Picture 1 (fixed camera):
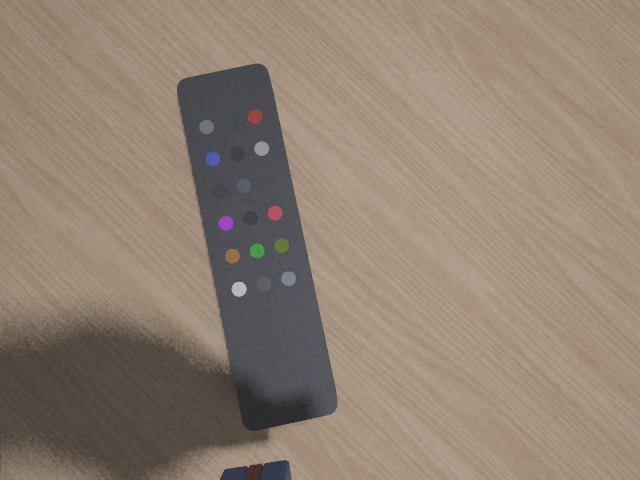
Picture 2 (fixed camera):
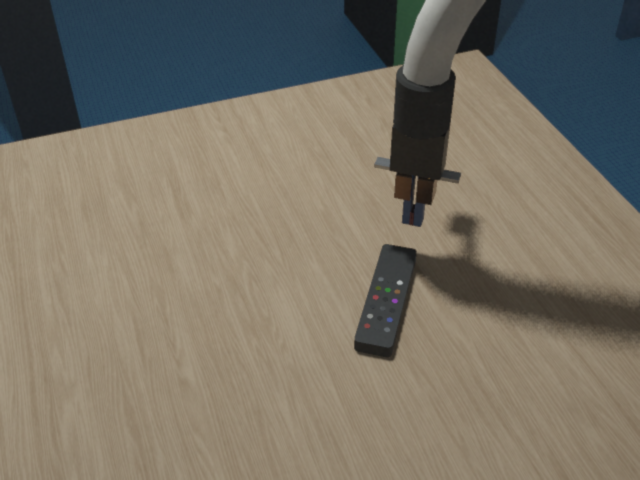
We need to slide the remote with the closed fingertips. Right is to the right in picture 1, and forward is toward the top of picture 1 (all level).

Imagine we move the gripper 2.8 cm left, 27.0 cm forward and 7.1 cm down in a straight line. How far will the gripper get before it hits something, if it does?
About 15.3 cm
